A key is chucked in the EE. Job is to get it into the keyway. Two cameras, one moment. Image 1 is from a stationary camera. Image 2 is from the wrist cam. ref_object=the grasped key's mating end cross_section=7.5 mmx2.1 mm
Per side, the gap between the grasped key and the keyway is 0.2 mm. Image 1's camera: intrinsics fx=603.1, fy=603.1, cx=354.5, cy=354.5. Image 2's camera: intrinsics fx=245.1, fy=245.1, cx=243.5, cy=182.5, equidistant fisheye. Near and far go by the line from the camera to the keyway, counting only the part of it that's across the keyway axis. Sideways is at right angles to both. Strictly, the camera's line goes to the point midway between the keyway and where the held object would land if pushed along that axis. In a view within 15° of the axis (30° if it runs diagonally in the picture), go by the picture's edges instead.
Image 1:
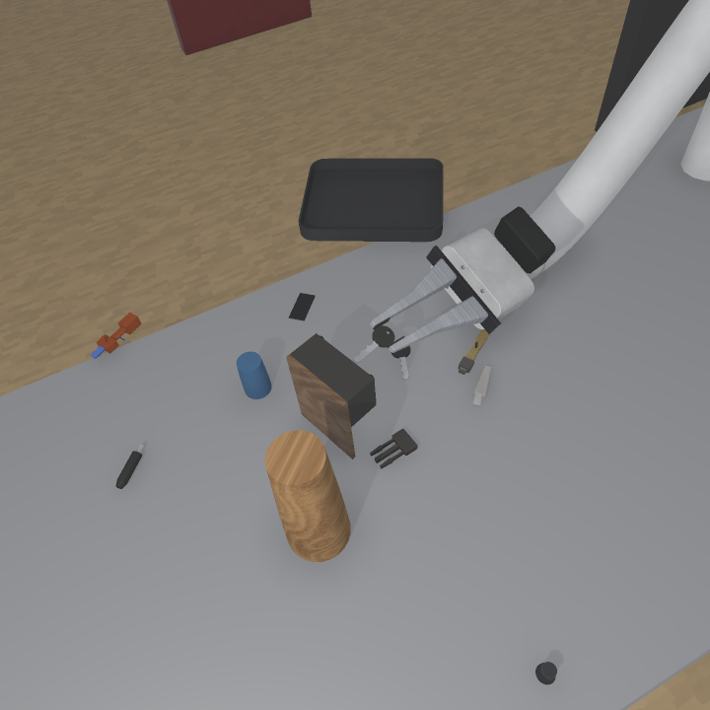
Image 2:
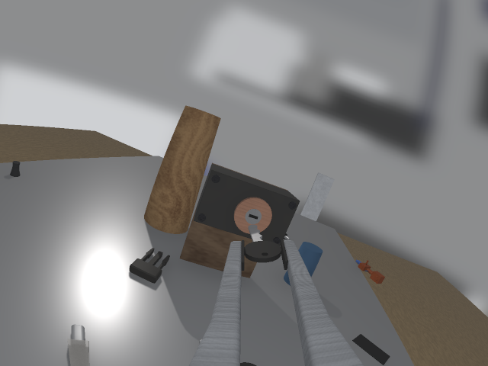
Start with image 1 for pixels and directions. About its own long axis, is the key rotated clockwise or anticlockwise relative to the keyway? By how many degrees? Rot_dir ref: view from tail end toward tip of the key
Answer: Unclear from this view: somewhere between 15° anticlockwise and 43° anticlockwise. A closer look or another angle would help.
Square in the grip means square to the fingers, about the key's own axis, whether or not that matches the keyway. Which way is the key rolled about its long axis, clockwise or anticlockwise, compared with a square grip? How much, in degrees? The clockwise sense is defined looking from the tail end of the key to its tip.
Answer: Can't tell exactly from this view: somewhere between 24° clockwise and 4° anticlockwise. I'd look again from closer, or from another side.
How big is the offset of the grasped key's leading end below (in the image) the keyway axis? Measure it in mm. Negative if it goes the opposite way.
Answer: 2.8
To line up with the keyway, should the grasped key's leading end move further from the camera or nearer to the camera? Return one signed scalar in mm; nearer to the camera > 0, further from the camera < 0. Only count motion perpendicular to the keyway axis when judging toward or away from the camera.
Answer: 3.0
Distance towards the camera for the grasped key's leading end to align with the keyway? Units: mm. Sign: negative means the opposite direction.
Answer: 3.0
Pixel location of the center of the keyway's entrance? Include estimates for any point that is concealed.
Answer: [345, 364]
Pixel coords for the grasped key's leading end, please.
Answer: [354, 361]
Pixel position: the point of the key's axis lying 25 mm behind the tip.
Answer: [372, 346]
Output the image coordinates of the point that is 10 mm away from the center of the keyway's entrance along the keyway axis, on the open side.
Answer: [352, 358]
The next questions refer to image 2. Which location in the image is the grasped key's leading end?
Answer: [252, 225]
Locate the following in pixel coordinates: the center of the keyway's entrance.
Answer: [253, 216]
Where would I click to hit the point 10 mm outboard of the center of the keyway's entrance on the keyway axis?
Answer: [255, 221]
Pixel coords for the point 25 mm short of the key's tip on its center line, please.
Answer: [258, 239]
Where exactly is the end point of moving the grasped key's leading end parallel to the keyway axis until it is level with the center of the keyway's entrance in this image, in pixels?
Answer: [250, 220]
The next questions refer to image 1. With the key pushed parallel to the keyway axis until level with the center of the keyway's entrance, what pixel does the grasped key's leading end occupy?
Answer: [346, 367]
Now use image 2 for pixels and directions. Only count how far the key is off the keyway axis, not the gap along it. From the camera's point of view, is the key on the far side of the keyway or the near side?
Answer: The far side
